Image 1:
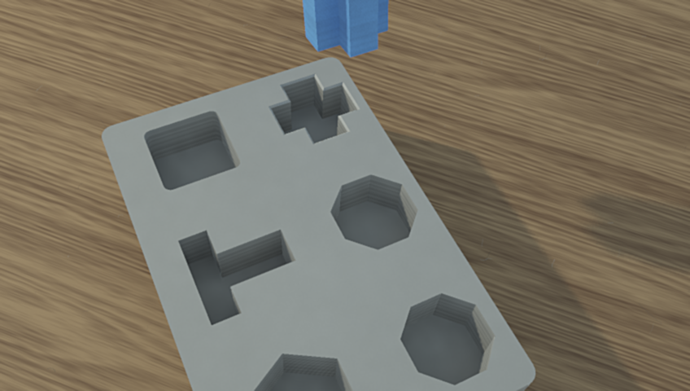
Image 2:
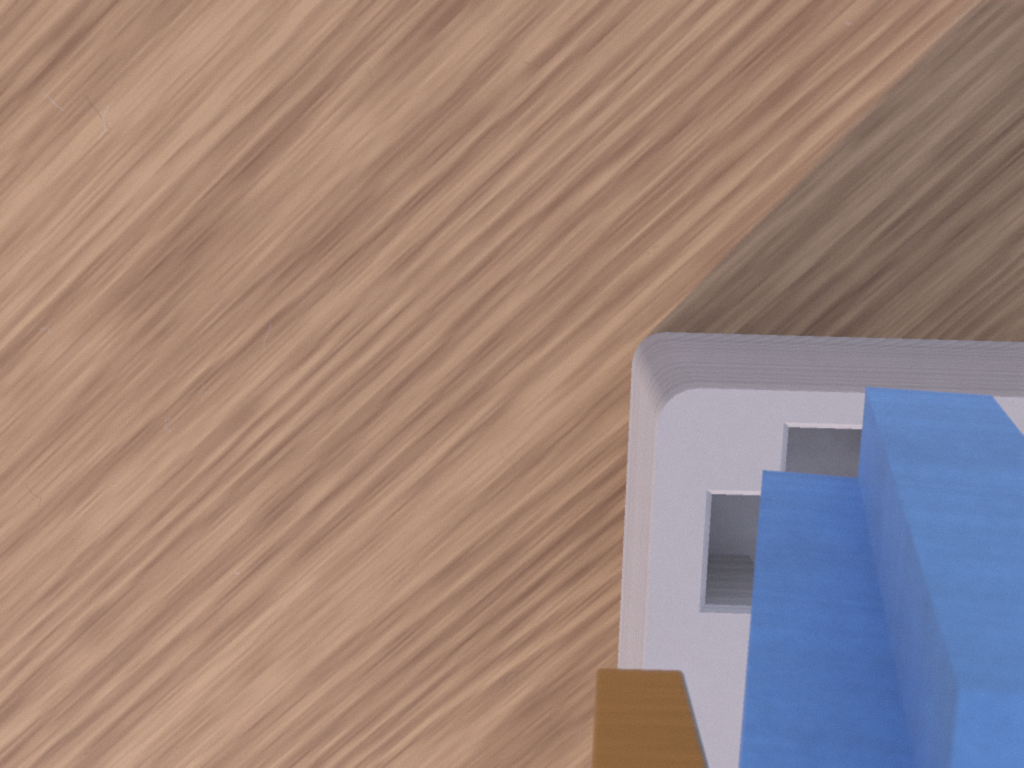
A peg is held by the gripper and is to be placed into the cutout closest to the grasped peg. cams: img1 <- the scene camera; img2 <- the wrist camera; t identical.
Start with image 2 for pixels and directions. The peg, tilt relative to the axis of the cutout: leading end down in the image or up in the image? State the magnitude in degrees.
Down, 1°
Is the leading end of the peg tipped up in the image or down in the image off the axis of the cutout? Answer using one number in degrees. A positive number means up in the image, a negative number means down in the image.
-1
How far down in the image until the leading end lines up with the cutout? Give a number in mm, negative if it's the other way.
18.8
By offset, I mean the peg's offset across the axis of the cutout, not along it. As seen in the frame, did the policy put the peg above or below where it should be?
Above
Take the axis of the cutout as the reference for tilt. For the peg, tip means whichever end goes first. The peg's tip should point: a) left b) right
a
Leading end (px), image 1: (346, 33)
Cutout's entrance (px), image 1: (314, 107)
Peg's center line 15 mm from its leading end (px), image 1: (346, 6)
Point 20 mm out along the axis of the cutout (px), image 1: (314, 82)
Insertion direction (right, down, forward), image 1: [-0.05, 0.54, 0.84]
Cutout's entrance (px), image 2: (839, 555)
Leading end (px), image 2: (913, 539)
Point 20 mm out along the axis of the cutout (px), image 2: (872, 603)
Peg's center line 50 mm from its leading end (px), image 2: (971, 726)
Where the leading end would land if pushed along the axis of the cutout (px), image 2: (828, 445)
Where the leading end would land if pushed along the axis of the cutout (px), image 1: (342, 93)
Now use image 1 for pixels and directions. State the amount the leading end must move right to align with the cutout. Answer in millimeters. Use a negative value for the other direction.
-15.3
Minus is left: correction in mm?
-15.3 mm
